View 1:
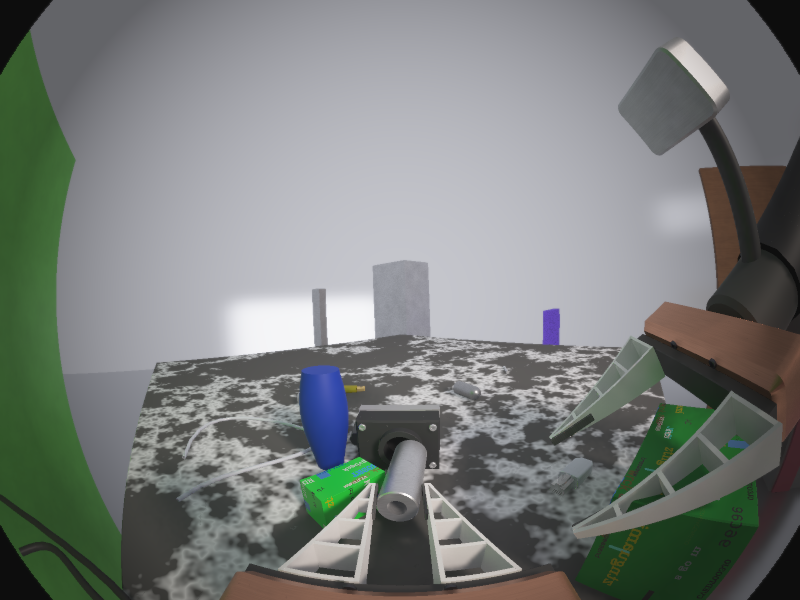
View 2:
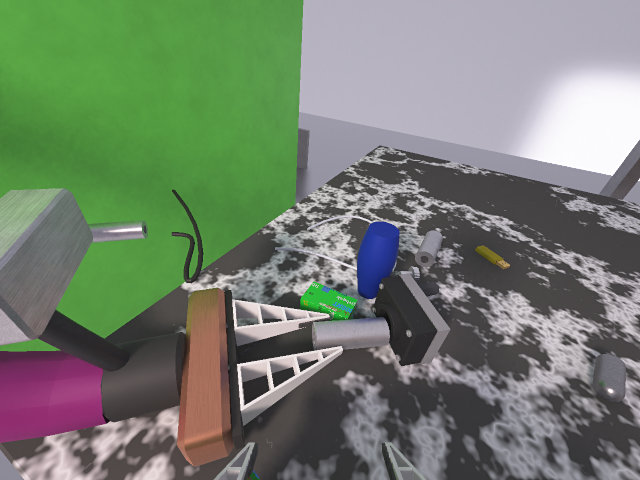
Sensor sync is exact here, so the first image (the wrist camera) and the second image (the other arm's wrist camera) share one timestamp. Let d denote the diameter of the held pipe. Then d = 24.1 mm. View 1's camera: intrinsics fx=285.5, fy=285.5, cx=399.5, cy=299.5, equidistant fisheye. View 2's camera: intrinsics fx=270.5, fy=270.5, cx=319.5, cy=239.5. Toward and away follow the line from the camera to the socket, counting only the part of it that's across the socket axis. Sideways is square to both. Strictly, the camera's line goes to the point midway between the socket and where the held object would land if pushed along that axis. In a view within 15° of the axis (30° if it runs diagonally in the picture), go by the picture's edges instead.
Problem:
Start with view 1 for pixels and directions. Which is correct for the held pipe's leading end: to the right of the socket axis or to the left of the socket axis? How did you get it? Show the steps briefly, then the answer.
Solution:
Leading end at (410, 453), socket at (400, 451)
Gap along the axis ≈ 4.1 mm
Pushed straight in, it lands at (410, 450)
Its miss has a component of 10.7 px to the right
Scale that way ≈ 1.33 px/mm
Offset = 10.7 / 1.33 = 8.0 mm
Answer: Right

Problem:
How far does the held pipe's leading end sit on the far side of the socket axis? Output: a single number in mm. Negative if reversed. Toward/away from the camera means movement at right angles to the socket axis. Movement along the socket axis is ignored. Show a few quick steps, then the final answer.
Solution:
View 1: leading end at (410, 453), socket at (400, 451)
View 2: leading end at (383, 331), socket at (384, 323)
Let g be the gap along the axis, d the offset away from view 1's camera, and s the offset to the right in view 1
s ≈ 8.0 mm
In view 1 it looks 1.0 mm out along the axis: 0.51 g + 0.86 d - 0.03 s = 1.0
In view 2 it looks 1.8 mm out along the axis: 0.91 g + 0.37 d - 0.2 s = 1.8
Solving: g = 4.2 mm, d = -1.0 mm
Answer: -1.0
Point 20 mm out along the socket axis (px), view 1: (398, 464)
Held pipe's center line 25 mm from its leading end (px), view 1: (406, 472)
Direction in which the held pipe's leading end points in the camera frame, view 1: [0.15, -0.01, 0.99]
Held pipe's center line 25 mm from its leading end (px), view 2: (356, 333)
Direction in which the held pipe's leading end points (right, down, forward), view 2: [0.98, -0.02, 0.18]
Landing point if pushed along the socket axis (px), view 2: (388, 330)

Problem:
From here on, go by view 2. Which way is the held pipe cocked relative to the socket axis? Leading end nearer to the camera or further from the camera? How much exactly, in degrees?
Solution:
3° nearer

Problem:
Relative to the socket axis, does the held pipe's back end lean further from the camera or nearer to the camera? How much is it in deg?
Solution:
3° further
